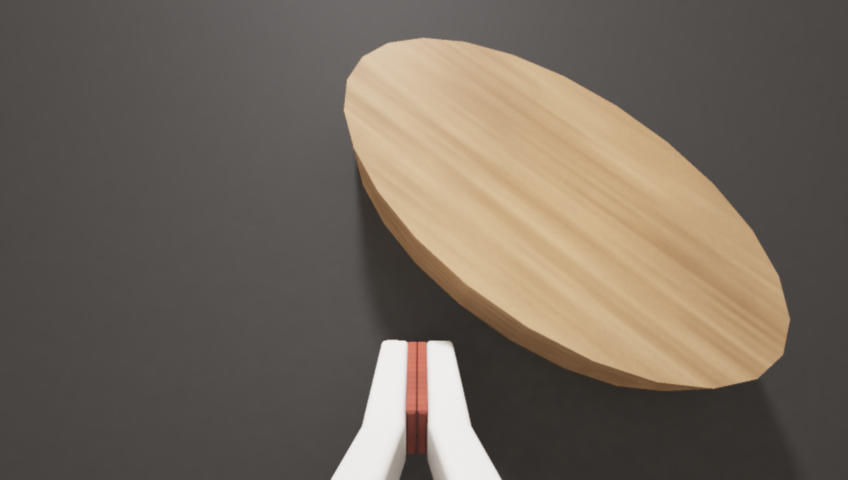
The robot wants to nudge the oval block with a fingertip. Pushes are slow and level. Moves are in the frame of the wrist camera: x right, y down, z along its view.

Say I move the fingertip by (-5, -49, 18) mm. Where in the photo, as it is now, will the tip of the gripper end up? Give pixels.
(400, 181)

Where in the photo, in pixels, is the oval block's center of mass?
(537, 205)

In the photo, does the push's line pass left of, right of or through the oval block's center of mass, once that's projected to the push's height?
Left of it

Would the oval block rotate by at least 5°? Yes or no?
Yes
